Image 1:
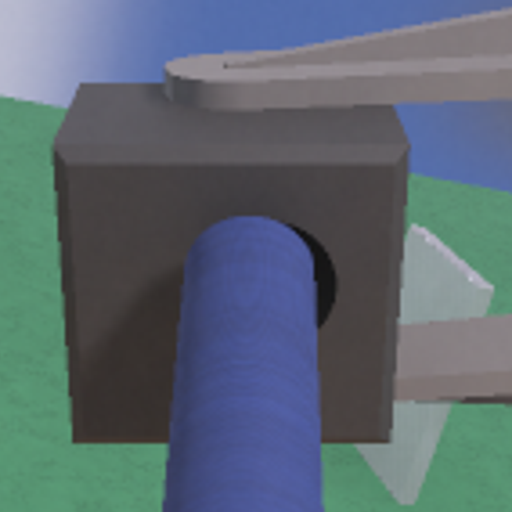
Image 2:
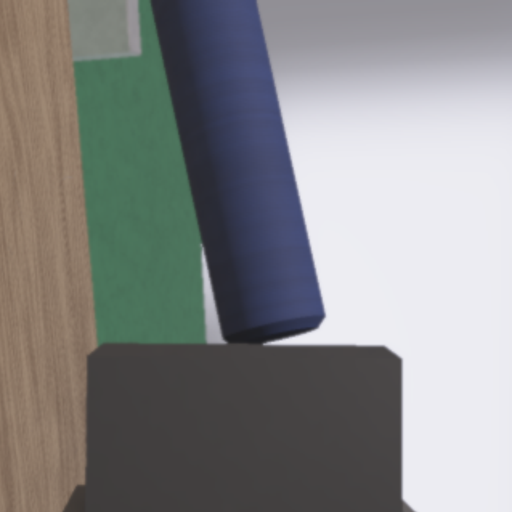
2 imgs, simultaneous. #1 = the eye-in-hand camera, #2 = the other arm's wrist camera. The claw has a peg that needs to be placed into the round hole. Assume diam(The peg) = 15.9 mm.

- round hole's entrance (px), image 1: (269, 287)
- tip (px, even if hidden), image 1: (249, 268)
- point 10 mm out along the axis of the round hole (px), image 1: (271, 316)
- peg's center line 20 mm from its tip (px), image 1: (246, 362)
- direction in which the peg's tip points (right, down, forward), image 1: [0.02, -0.68, 0.73]
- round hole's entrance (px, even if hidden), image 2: (254, 353)
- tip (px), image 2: (276, 337)
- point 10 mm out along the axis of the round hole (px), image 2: (254, 285)
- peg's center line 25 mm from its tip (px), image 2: (241, 176)
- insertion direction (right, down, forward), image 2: [-0.01, 1.00, -0.04]
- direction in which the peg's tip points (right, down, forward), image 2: [0.21, 0.98, -0.06]
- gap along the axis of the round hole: 2.6 mm
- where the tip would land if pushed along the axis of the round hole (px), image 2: (276, 354)
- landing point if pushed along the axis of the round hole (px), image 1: (249, 261)
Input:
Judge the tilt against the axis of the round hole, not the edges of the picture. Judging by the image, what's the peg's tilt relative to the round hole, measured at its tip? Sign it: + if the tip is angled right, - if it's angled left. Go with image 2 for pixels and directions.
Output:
12°
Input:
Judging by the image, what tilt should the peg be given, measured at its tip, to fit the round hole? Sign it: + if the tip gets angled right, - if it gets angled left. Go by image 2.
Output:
-12°
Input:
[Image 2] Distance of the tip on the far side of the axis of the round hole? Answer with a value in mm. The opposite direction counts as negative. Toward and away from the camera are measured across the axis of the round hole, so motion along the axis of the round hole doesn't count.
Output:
2.9
